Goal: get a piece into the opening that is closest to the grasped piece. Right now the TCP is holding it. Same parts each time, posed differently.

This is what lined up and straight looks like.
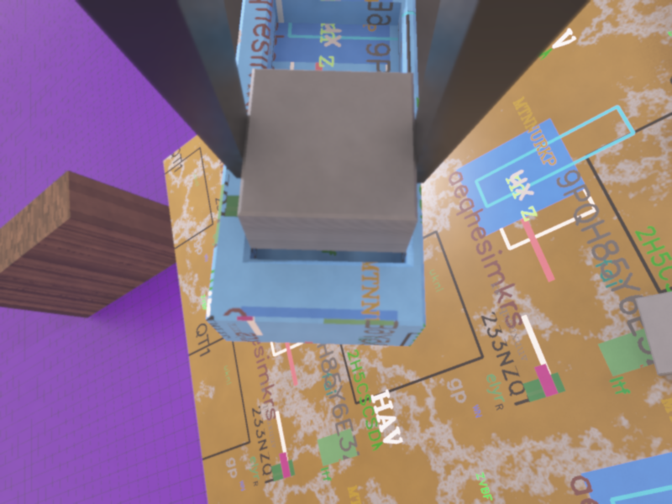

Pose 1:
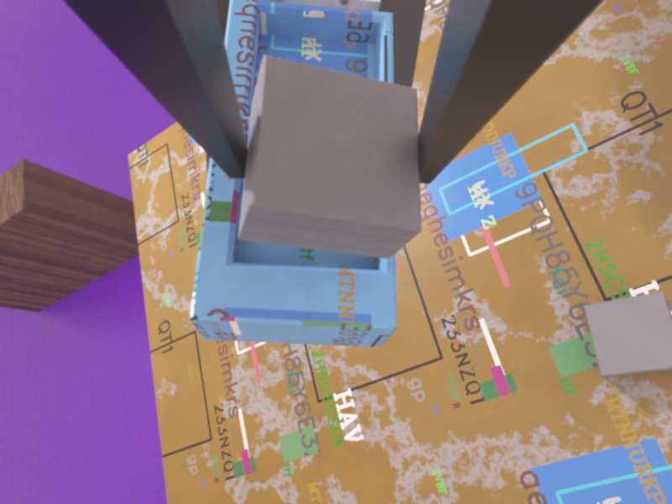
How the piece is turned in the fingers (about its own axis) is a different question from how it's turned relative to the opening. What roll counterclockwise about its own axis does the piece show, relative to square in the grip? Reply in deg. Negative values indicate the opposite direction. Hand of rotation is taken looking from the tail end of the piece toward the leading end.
0

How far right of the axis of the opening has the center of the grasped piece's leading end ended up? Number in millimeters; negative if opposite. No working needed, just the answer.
2.2
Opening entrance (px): [310, 197]

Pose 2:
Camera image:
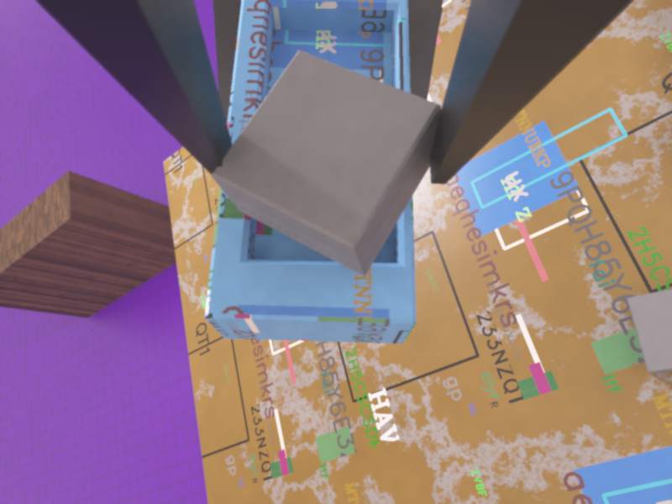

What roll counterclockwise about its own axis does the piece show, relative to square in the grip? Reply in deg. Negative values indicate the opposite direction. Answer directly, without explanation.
-30

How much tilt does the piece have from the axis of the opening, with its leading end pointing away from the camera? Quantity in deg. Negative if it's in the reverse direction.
0

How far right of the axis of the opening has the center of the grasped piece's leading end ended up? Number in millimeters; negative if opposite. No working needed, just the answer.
4.7
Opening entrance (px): [325, 190]

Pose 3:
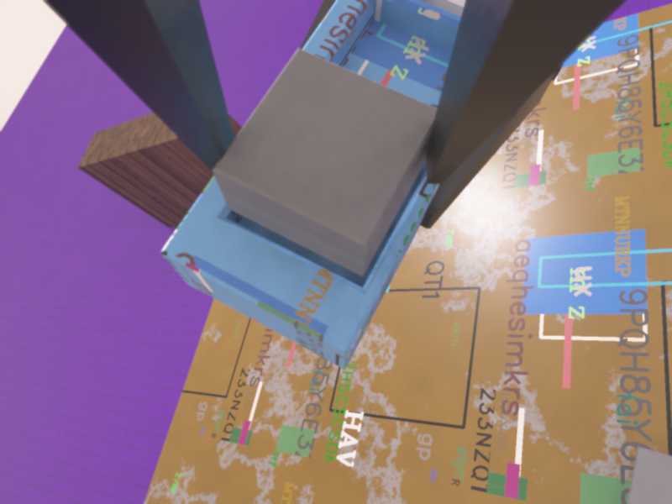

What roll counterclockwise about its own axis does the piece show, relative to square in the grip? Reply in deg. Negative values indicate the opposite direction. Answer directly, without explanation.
-27

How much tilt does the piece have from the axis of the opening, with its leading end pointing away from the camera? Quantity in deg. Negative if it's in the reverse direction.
0

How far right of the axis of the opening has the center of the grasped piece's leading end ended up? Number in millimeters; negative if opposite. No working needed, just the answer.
0.2
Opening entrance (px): [330, 187]

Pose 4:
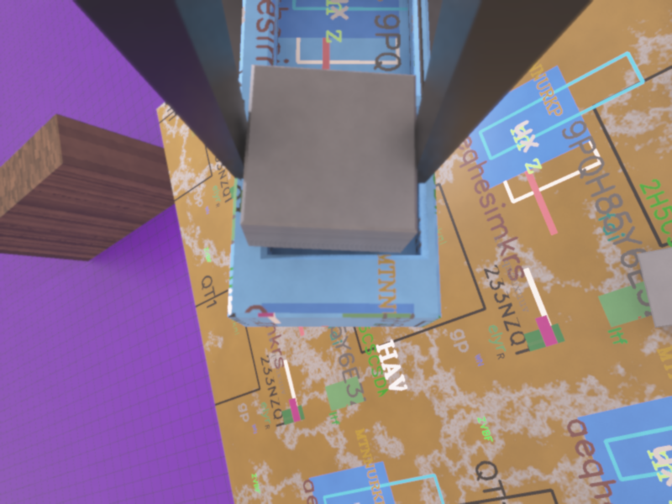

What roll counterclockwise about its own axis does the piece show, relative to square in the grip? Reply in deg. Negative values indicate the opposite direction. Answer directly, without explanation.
0

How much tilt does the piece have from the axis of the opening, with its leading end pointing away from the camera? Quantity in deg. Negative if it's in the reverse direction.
0

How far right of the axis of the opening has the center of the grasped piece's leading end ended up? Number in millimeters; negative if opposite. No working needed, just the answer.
-6.0
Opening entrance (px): [344, 179]
